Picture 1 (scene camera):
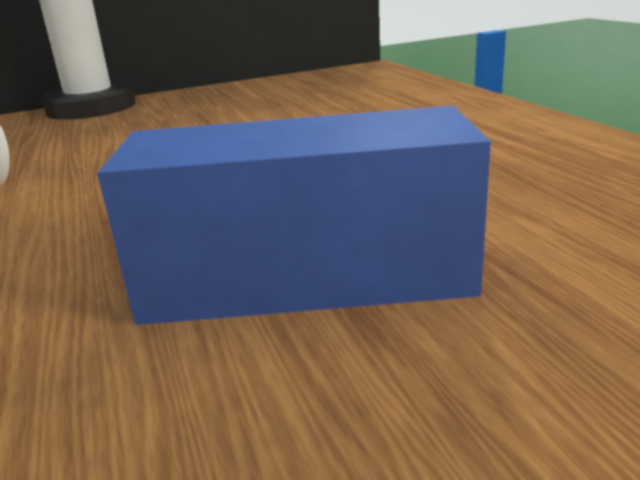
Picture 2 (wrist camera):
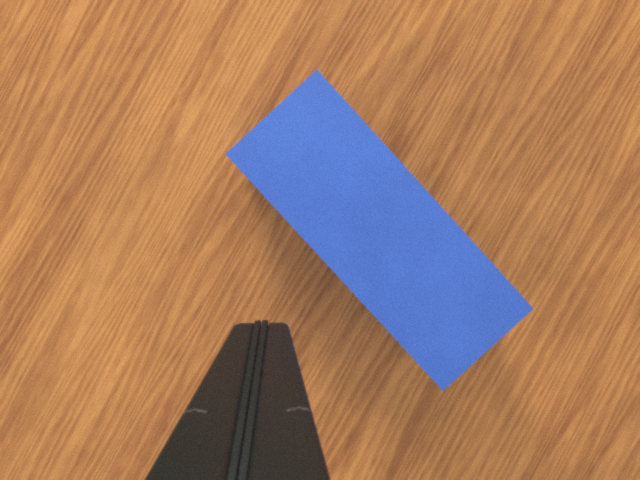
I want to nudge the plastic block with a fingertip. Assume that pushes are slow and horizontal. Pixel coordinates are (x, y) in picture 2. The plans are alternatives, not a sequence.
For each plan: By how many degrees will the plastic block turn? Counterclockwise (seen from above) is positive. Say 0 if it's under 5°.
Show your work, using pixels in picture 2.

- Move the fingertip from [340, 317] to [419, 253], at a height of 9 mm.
Center of mass: [371, 231]
Looking along the push, its line passes 28 mm right of the center of mass.
Pushing on the right turns it counterclockwise.
Answer: 30

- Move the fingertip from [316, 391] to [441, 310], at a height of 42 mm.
Center of mass: [371, 231]
Looking along the push, its line passes 51 mm right of the center of mass.
Pushing on the right turns it counterclockwise.
Answer: 19

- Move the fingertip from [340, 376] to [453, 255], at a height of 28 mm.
Center of mass: [371, 231]
Looking along the push, its line passes 41 mm right of the center of mass.
Pushing on the right turns it counterclockwise.
Answer: 34
